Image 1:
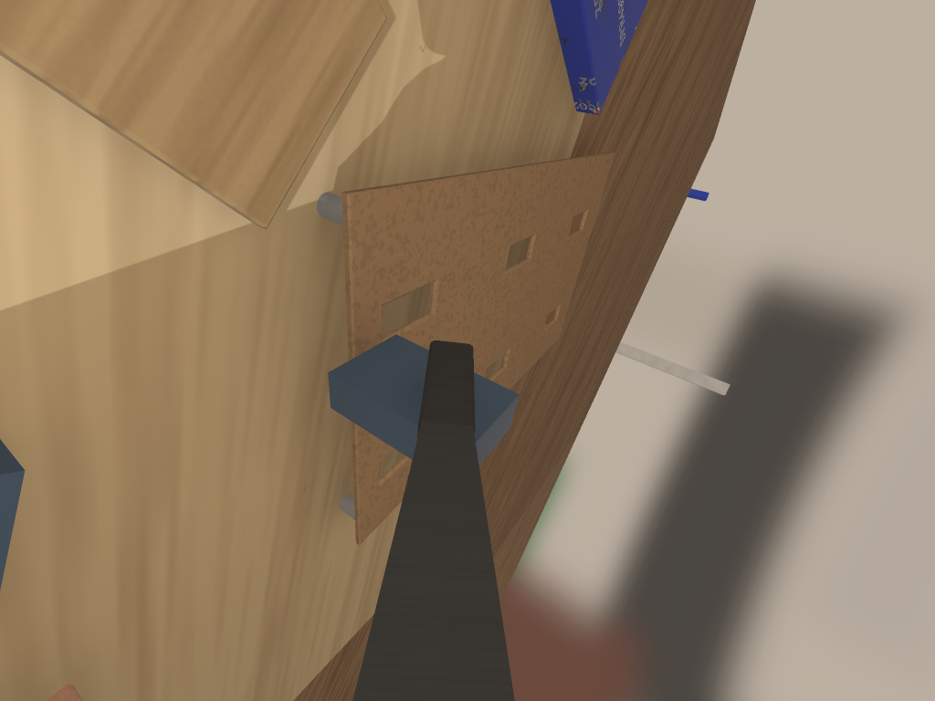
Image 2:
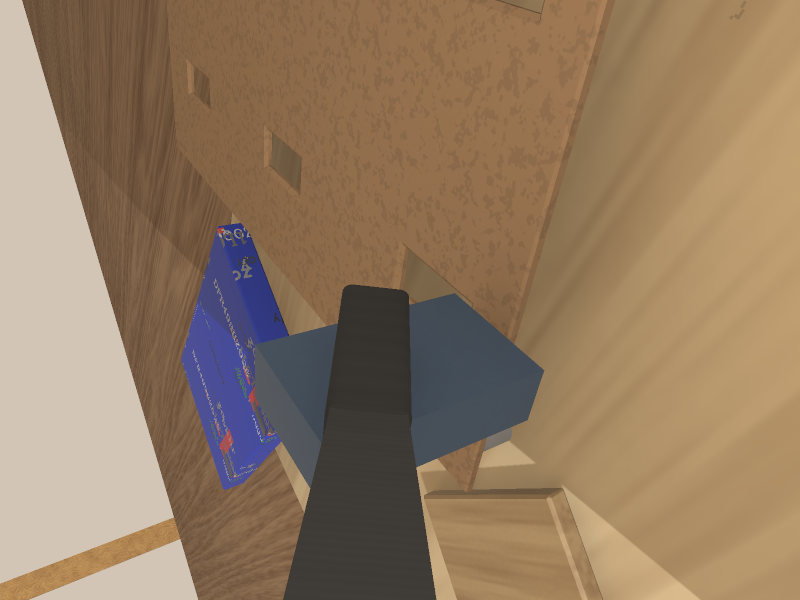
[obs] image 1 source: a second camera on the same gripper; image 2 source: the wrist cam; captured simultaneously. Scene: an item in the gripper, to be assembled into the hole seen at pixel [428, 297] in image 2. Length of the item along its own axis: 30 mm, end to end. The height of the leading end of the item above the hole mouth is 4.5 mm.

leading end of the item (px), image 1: [365, 369]
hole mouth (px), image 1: [411, 310]
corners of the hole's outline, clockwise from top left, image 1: [384, 307], [436, 282], [433, 313], [384, 341]
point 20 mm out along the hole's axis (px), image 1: [482, 342]
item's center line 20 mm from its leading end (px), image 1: [444, 412]
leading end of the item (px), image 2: [489, 353]
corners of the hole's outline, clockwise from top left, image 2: [401, 247], [468, 305], [458, 350], [395, 290]
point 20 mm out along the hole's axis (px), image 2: [321, 324]
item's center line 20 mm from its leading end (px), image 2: [364, 395]
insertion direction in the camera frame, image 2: [0.83, -0.21, 0.51]
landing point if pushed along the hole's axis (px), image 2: [513, 345]
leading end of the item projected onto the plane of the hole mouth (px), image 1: [349, 360]
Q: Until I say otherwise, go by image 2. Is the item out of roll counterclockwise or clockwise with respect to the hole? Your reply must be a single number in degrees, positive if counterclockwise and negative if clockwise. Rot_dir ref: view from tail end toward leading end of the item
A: 0
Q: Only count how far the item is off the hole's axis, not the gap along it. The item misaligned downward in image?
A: Yes
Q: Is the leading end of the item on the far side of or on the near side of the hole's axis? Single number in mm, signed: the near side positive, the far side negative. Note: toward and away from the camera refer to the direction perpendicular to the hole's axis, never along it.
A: 17.4
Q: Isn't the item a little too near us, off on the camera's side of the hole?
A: Yes
